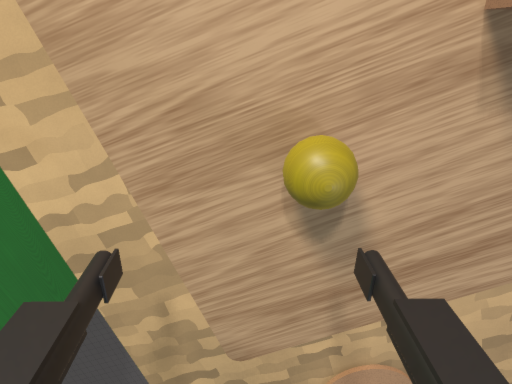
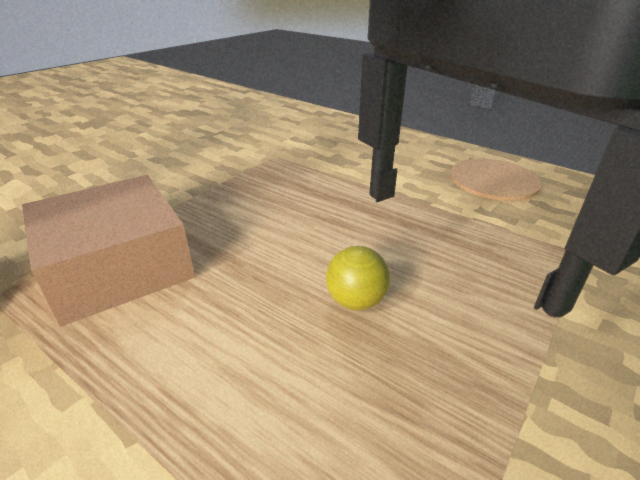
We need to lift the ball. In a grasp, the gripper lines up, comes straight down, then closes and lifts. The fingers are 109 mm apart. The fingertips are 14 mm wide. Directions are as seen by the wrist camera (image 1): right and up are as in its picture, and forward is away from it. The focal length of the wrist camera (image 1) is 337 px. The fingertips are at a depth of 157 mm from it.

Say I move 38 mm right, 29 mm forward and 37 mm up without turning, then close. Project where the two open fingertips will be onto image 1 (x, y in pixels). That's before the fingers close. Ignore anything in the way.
(211, 181) and (407, 183)

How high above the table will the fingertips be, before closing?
24 mm

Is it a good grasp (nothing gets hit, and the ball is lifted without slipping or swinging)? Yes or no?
Yes
